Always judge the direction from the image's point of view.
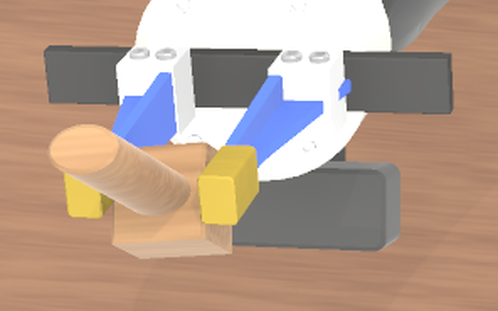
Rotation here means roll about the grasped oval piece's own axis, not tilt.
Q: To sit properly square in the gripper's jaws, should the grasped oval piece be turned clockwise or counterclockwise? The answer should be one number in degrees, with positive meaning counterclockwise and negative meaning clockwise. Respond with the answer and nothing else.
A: -6
